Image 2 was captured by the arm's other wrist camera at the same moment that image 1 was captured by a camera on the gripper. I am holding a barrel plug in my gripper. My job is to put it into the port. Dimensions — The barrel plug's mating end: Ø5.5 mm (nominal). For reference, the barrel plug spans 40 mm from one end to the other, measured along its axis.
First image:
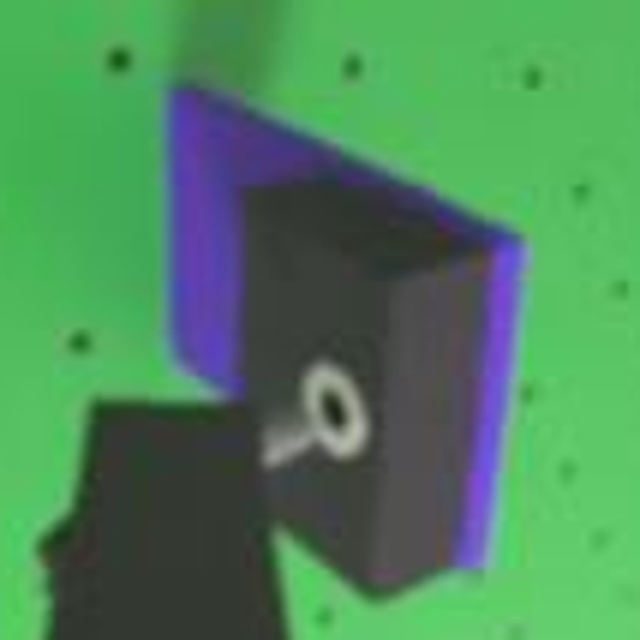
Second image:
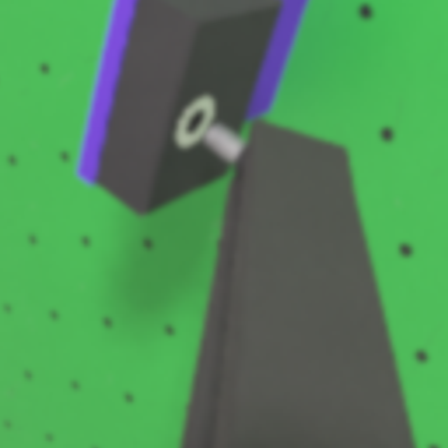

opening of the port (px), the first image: (333,410)
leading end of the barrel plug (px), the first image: (305,421)
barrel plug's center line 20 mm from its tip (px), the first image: (185,487)
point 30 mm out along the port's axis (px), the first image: (134,484)
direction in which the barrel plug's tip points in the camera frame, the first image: [0.77, -0.41, 0.50]
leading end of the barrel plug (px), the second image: (211,133)
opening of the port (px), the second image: (195,122)
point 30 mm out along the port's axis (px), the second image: (305,193)
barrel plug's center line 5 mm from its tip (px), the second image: (227,144)
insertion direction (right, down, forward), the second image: [-0.78, -0.51, 0.37]
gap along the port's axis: 4.8 mm
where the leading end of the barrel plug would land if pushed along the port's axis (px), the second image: (195,122)
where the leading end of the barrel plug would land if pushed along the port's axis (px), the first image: (334,410)
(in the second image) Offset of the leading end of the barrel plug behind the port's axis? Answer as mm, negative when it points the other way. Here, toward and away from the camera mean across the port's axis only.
-0.1
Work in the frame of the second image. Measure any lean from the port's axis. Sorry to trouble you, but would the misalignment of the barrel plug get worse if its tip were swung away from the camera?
Yes
